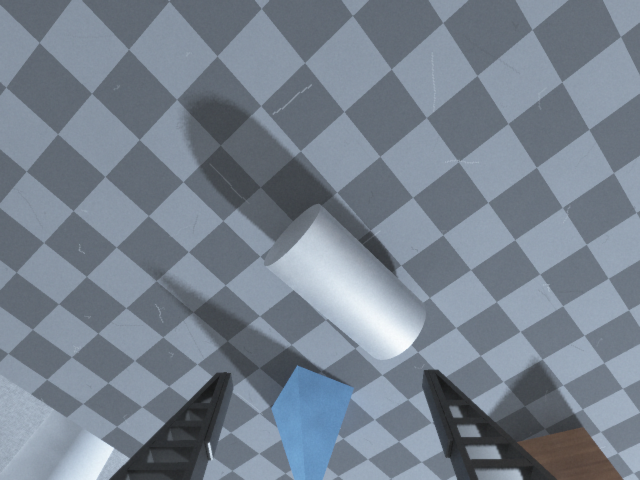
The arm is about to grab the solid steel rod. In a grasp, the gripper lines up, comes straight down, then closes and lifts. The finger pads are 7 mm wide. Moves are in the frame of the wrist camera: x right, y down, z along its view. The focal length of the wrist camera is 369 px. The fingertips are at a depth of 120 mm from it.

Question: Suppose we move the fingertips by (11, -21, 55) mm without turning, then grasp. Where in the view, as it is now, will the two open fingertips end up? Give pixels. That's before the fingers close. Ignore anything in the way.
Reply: (282, 291) and (412, 289)

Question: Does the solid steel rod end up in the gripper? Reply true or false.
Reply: false

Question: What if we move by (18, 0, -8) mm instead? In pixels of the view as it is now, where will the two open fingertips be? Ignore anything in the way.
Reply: (283, 390) and (487, 387)

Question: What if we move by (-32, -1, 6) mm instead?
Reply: (142, 370) and (322, 367)

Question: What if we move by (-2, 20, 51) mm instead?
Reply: (254, 381) and (388, 379)

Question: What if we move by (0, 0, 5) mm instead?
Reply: (236, 374) and (418, 372)
